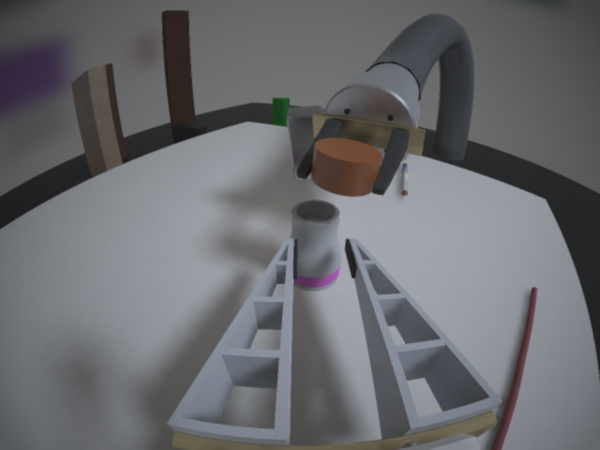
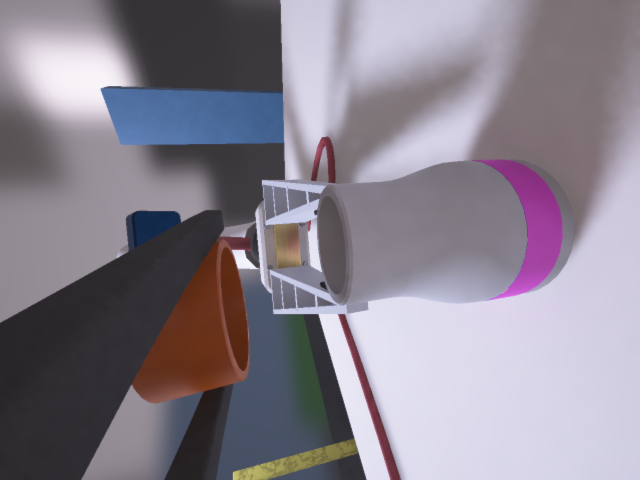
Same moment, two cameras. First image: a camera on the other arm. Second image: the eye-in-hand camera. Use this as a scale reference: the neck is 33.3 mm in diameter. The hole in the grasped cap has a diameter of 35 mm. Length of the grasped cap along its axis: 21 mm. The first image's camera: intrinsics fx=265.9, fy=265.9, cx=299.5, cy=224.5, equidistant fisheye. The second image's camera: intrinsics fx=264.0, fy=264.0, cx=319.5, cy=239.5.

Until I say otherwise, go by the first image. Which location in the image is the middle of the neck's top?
(315, 210)
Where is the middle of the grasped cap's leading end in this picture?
(343, 180)
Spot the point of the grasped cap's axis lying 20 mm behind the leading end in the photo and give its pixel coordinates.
(348, 150)
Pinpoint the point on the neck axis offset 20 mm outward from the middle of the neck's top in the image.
(316, 184)
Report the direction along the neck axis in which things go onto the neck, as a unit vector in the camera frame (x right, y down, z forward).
[-0.01, 0.83, 0.56]
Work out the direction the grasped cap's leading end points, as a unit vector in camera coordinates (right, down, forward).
[-0.09, 0.80, 0.59]
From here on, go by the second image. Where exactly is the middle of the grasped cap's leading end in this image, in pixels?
(236, 306)
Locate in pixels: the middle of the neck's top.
(329, 245)
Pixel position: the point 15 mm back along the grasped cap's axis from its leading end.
(181, 317)
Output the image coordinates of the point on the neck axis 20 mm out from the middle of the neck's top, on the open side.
(256, 252)
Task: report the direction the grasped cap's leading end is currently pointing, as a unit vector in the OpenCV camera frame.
[0.97, -0.17, 0.18]
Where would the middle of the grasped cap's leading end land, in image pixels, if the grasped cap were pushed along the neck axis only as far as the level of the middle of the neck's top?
(326, 293)
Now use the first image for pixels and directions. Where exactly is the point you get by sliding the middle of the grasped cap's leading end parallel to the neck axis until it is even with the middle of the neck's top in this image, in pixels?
(339, 218)
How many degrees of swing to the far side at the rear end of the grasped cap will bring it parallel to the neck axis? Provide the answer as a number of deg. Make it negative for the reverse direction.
2
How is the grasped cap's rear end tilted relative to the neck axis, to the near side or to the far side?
near side
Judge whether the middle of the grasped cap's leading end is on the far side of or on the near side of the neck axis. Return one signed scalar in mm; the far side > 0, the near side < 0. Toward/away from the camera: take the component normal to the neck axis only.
-7.1
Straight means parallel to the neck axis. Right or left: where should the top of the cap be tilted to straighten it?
left
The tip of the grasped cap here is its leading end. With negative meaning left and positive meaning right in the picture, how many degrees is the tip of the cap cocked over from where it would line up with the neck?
-5°
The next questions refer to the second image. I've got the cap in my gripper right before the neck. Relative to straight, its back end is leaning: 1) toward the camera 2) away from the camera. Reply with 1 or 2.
2
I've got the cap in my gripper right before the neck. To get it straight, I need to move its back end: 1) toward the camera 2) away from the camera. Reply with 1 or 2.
1
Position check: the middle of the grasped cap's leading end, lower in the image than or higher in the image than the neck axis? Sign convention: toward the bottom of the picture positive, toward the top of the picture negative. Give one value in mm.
13.8
